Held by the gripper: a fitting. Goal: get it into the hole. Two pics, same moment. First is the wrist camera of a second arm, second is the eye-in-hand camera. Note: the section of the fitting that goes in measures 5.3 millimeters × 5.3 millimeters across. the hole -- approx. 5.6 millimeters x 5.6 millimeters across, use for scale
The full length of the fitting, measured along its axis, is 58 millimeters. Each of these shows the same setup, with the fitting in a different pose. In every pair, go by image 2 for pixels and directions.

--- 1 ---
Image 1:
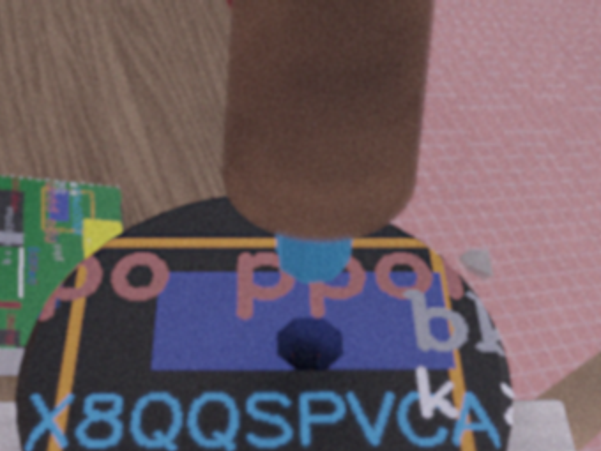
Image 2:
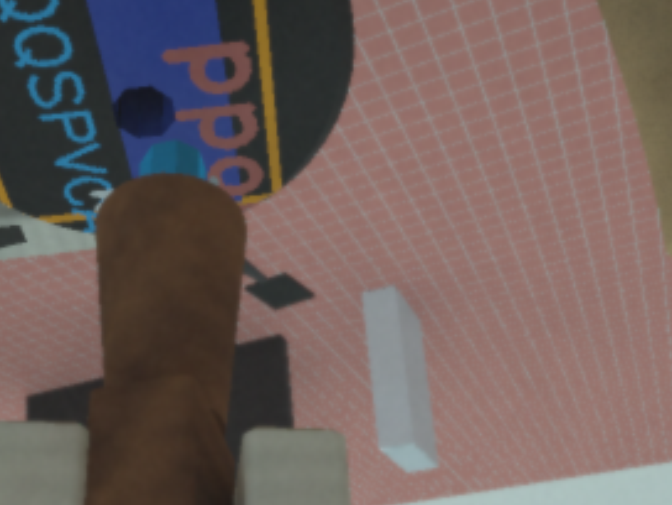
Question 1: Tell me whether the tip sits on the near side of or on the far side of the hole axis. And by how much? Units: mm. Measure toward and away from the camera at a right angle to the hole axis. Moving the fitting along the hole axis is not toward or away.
near side, 1 mm

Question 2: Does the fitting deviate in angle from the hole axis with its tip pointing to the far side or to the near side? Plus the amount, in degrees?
0 degrees

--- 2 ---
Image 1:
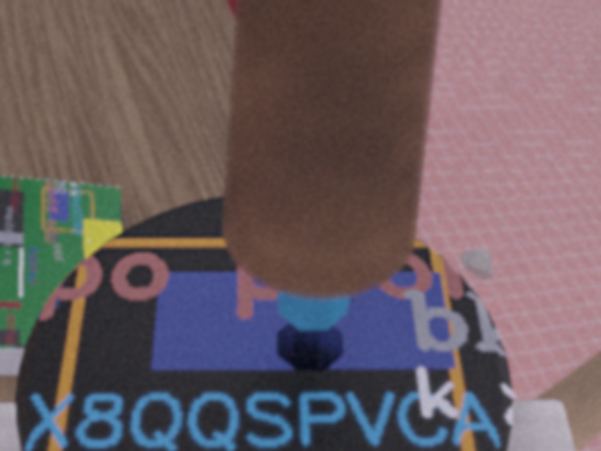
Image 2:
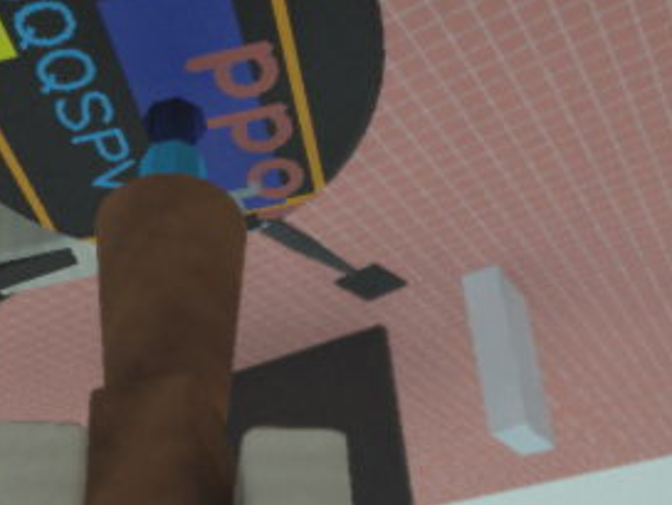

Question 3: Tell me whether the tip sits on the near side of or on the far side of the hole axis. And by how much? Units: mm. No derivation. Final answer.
0 mm

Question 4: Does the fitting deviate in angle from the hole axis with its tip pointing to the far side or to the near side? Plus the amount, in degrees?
0 degrees

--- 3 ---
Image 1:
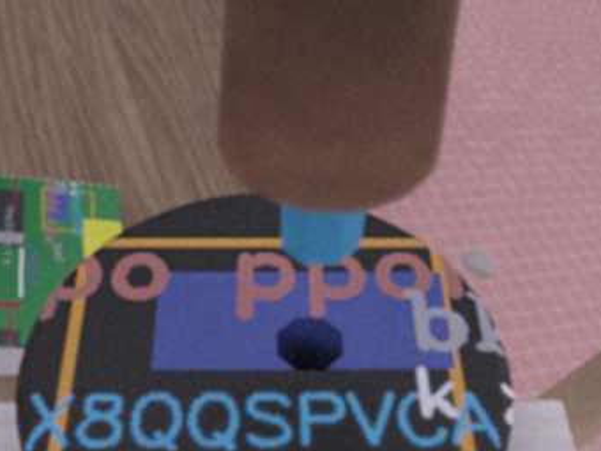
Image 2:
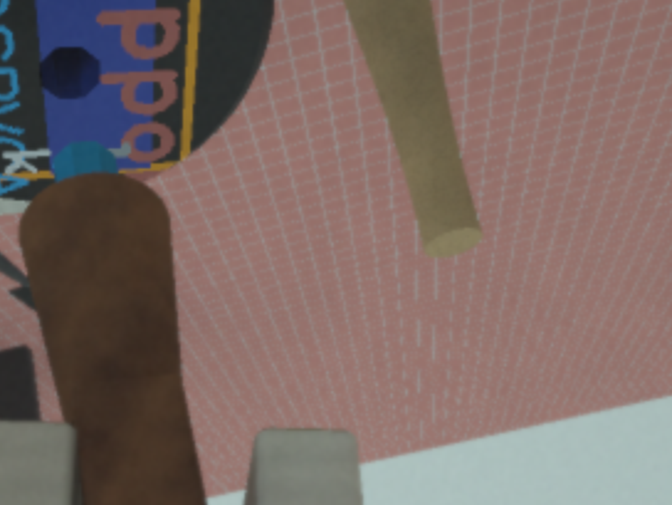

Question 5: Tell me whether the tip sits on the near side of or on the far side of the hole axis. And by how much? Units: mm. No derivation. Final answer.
0 mm

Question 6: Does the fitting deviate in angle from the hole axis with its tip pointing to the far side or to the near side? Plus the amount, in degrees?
0 degrees
